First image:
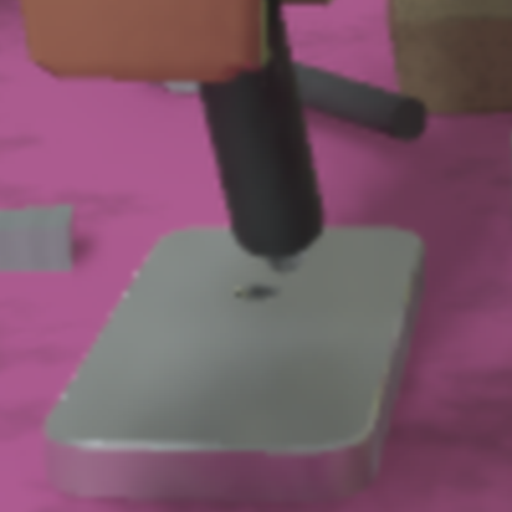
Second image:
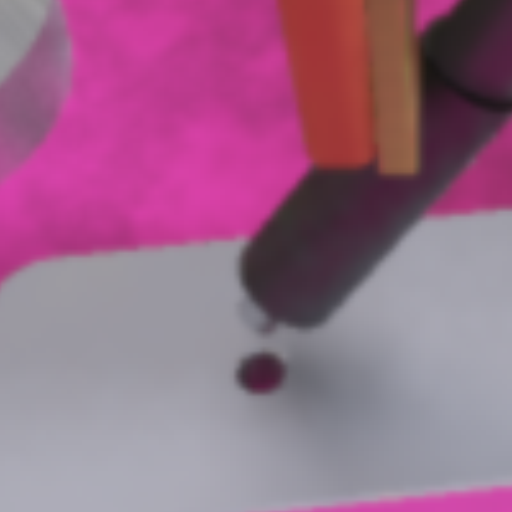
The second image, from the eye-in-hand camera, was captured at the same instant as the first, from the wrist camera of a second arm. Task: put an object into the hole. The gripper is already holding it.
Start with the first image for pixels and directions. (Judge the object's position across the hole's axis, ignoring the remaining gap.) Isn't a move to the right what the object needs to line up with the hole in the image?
No
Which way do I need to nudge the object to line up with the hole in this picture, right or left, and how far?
Left, 2.9 mm
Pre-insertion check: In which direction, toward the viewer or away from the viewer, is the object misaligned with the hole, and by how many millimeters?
Toward the viewer, 0.7 mm
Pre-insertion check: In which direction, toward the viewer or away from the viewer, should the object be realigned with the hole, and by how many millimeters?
Away from the viewer, 0.7 mm
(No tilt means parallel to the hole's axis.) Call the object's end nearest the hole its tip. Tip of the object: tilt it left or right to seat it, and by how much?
Left by 7°
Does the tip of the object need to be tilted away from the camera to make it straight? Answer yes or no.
no
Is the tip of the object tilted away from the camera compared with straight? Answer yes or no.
yes
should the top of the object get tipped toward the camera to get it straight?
no
